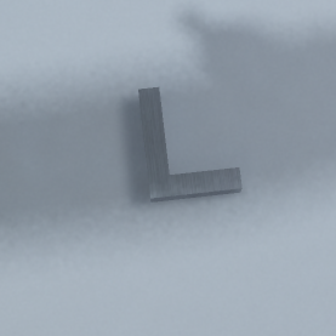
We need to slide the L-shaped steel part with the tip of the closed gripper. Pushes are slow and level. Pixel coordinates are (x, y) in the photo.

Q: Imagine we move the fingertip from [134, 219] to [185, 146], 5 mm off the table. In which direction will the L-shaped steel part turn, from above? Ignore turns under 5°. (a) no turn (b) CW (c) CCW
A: c
